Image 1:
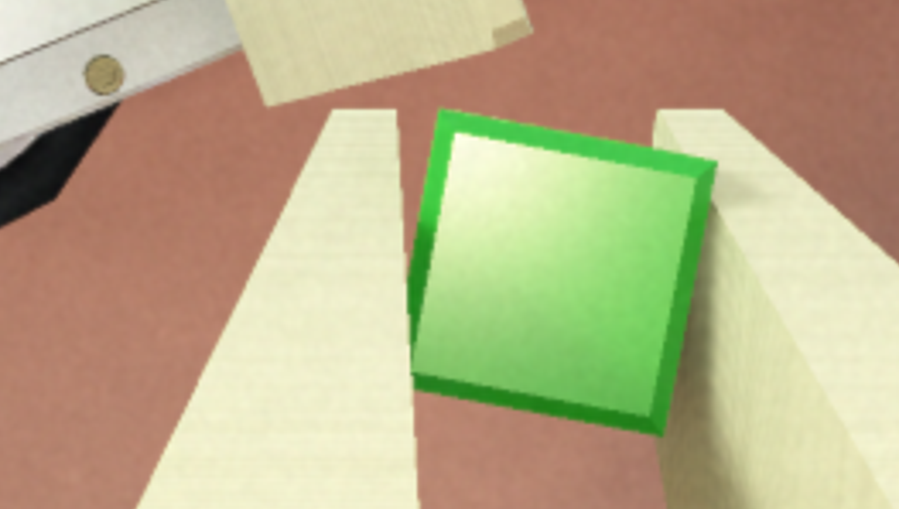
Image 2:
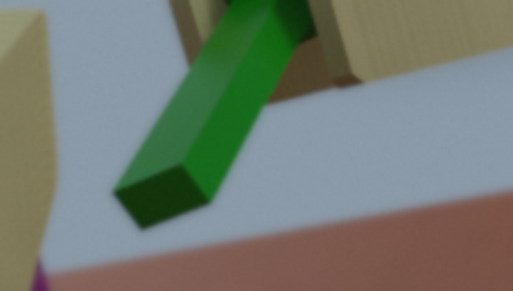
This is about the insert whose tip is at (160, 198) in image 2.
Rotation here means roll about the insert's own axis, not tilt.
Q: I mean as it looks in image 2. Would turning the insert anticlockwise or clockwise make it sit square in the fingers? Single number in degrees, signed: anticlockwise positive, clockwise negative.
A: -11
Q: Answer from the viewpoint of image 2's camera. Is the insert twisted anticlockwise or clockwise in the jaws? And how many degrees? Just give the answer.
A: Anticlockwise, 11 deg
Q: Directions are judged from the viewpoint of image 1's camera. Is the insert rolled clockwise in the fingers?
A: Yes
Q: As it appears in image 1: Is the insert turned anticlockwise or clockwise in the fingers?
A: Clockwise
